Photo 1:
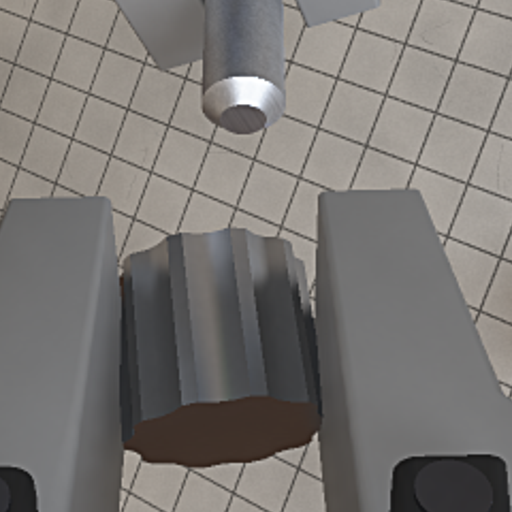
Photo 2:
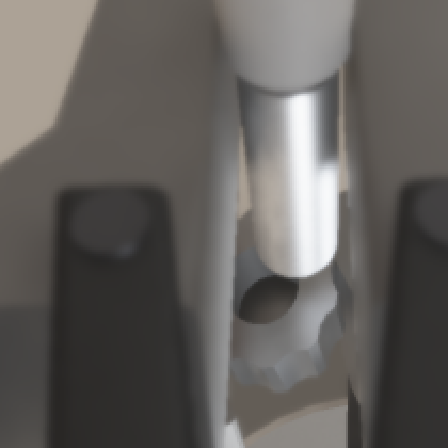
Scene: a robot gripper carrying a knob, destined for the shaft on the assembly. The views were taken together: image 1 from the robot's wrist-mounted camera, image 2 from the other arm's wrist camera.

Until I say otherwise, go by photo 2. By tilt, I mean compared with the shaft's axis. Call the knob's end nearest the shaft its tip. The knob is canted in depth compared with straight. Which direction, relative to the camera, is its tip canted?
Toward the camera
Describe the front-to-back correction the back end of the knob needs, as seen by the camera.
Leaning toward the camera
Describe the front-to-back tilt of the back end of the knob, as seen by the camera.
Leaning away from the camera
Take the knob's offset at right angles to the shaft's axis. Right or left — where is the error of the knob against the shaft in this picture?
Left
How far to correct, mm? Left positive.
-4 mm
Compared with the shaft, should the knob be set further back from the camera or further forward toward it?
Further forward
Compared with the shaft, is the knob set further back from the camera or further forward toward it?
Further back
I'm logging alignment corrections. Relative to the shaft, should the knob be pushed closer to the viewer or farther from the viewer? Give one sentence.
It should be pushed closer to the viewer.
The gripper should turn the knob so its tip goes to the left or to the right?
So the tip goes to the right.
